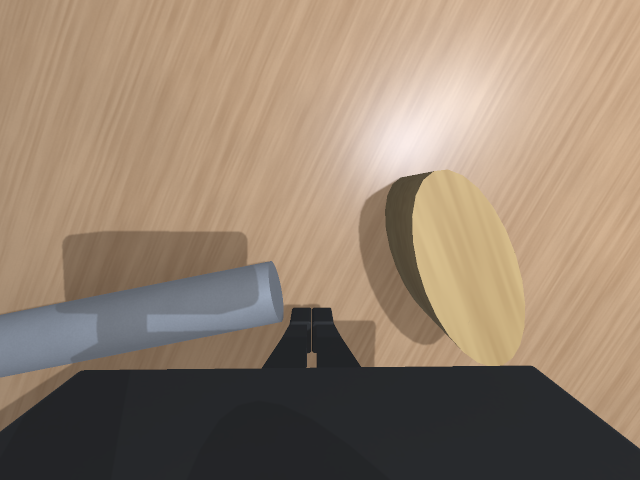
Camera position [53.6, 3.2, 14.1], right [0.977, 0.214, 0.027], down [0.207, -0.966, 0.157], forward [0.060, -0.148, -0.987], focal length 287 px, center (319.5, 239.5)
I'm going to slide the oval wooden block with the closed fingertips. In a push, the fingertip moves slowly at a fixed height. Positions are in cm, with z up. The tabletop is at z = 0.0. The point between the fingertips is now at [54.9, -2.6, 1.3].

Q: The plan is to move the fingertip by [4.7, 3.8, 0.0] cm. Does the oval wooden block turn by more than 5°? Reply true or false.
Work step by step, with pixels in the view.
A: The push goes from [311, 321] to [427, 264].
In the view, it goes mostly right.
The center of mass is at [446, 261]. Projected to the push's height, it's at [439, 258].
The push's line passes through the center of mass.
Pushing right, through the center of mass, slides it with almost no turn.
Answer: false

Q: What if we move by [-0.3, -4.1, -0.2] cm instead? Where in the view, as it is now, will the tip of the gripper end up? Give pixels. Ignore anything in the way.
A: [288, 393]

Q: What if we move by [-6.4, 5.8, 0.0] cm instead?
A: [193, 167]

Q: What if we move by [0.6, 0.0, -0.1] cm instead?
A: [324, 322]

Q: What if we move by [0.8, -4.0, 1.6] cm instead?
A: [310, 425]
